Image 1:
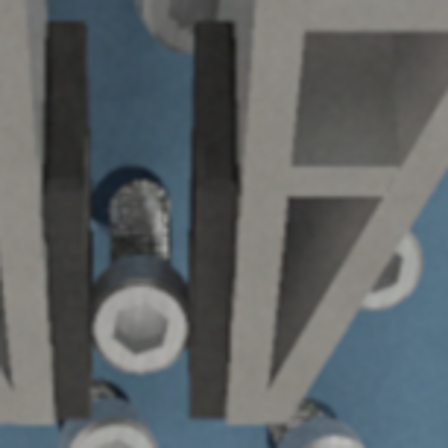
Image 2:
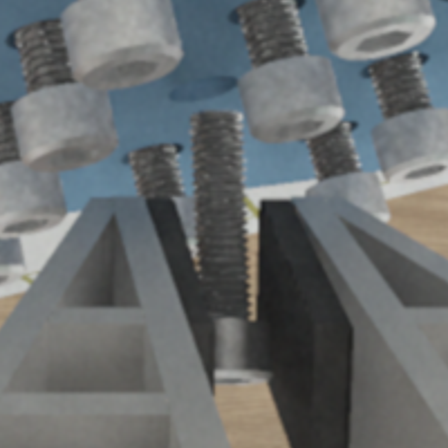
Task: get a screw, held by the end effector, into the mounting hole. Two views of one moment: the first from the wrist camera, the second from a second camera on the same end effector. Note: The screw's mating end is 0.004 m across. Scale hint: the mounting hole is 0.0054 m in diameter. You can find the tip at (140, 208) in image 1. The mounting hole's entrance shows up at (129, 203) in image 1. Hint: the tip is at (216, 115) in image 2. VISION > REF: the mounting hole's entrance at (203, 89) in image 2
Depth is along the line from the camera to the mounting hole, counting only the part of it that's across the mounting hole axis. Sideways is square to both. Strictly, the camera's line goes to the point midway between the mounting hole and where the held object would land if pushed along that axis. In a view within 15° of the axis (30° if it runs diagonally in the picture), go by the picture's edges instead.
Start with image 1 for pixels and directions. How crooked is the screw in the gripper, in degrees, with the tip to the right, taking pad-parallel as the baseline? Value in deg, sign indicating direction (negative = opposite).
0
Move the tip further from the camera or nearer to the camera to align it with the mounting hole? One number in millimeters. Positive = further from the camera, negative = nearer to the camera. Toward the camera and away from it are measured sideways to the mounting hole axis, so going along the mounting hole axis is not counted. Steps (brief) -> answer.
Image 1: tip at (140, 208), mounting hole at (129, 203)
Image 2: tip at (216, 115), mounting hole at (203, 89)
Let g be the gap along the axis, d the offset away from image 1's camera, and s the offset to the right in image 1
s ≈ 0.5 mm
In image 1 it looks 0.6 mm out along the axis: 0.35 g + 0.94 d = 0.6
In image 2 it looks 2.0 mm out along the axis: 0.96 g + 0.28 d - 0.09 s = 2.0
Solving: g = 2.2 mm, d = -0.2 mm
So: 0.2
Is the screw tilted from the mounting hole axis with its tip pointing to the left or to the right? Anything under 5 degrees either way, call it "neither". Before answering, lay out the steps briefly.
Tip at (140, 208)
10 mm back along its center line: (140, 268)
If it were straight, that would be at (169, 257)
The difference has a component of 30.3 px to the left
At about 16.02 px/mm, that's 30.3 / 16.02 = 1.9 mm
Its back end leans asin(1.9 / 10) = 11° that way, so its tip points to the right
So: right
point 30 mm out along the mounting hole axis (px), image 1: (222, 369)
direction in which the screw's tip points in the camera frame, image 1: [0.00, -0.54, 0.84]
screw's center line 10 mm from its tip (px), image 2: (222, 252)
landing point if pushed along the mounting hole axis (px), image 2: (208, 86)
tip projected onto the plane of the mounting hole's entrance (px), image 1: (134, 197)
